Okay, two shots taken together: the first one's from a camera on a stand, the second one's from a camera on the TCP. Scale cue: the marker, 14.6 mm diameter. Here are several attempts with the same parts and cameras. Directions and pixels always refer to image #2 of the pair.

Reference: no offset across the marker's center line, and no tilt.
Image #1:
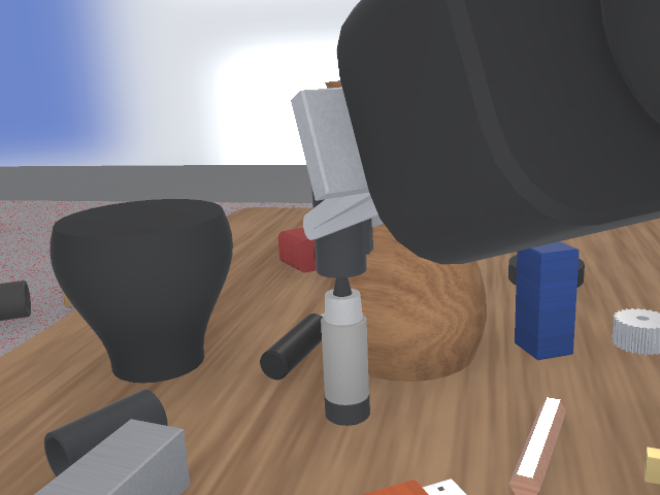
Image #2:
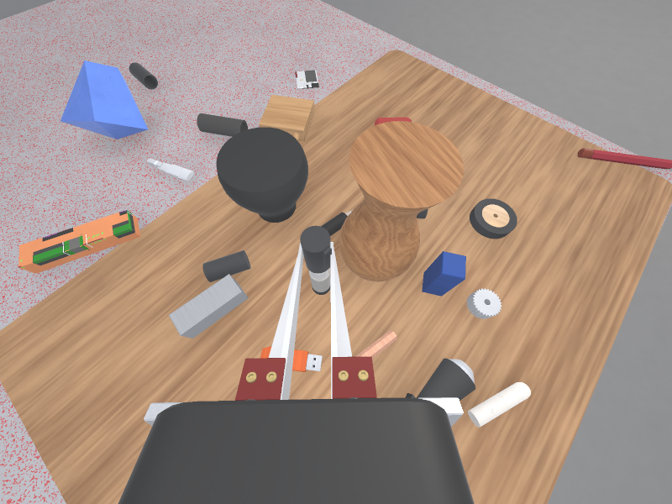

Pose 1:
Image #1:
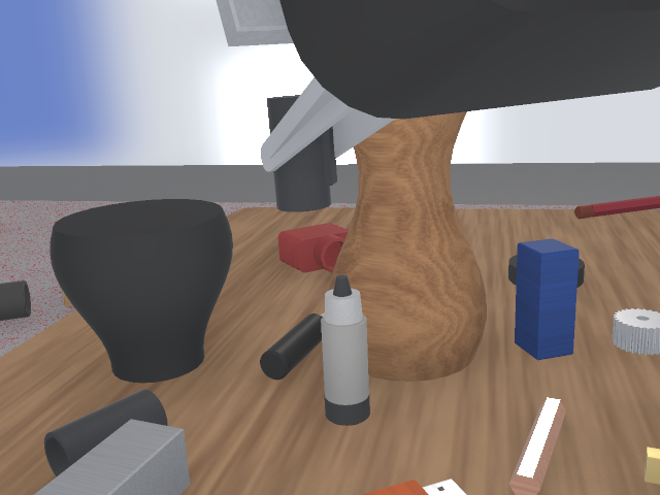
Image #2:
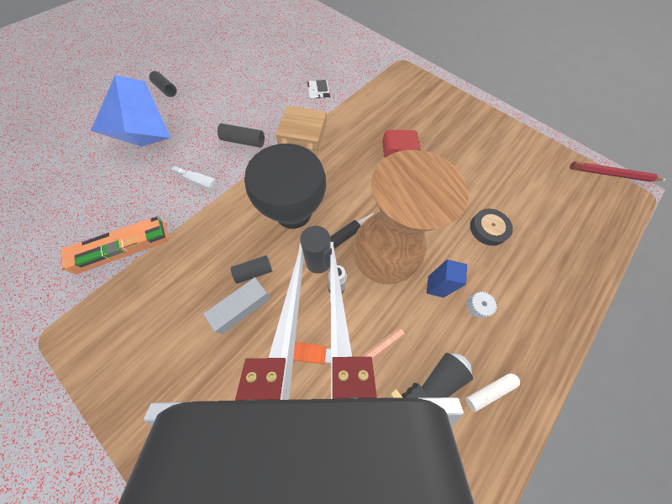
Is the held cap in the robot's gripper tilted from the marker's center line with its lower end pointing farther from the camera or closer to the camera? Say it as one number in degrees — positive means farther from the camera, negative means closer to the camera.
-2

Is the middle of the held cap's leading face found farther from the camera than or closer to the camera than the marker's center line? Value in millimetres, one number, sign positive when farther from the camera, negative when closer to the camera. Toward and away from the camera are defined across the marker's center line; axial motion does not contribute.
-4.2

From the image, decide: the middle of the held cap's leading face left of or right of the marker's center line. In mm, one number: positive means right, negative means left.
-15.9

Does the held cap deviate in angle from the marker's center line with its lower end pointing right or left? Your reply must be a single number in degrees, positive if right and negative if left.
1

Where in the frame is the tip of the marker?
[338, 269]

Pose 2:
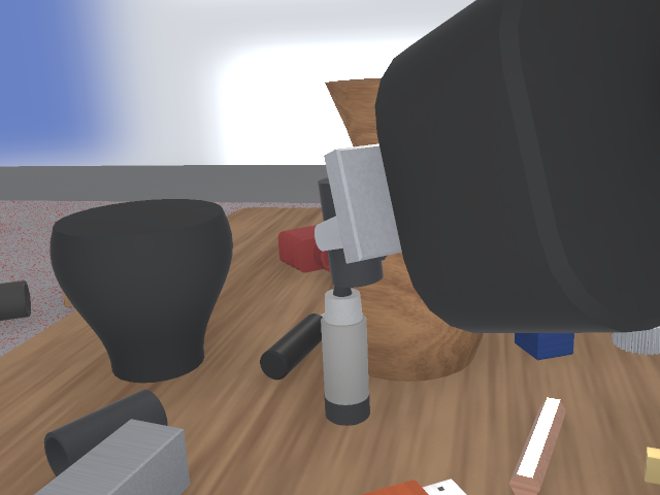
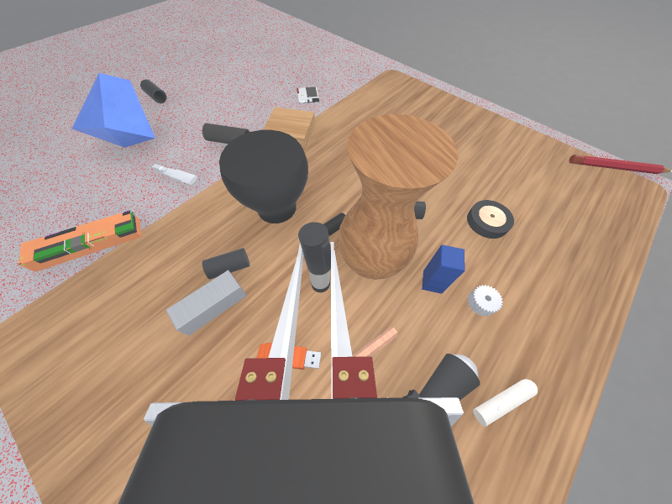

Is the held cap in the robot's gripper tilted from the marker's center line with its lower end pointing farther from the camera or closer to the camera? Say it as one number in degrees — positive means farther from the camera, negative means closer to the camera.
-4

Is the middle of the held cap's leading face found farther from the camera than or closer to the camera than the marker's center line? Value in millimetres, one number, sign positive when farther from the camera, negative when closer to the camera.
-8.8

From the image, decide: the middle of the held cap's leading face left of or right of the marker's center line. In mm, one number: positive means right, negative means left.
0.7

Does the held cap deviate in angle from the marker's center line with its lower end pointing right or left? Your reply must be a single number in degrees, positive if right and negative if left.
3

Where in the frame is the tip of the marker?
[317, 254]
